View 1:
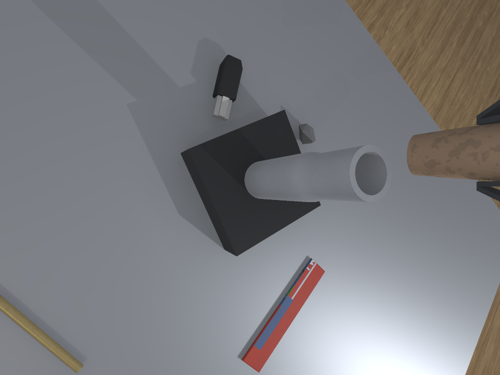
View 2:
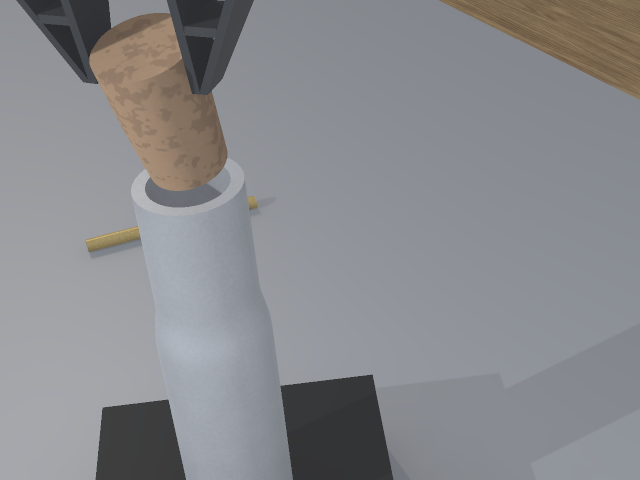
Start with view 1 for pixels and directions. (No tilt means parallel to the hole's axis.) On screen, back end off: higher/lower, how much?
Lower, 4°
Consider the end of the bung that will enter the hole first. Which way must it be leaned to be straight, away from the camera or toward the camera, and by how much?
Away from the camera, 13°
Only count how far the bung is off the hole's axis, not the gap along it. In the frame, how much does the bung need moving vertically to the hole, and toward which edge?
6 mm, toward the bottom edge
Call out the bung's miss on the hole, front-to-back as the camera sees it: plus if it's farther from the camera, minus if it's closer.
+11 mm
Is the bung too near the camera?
No
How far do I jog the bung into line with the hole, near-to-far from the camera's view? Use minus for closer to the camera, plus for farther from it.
-11 mm
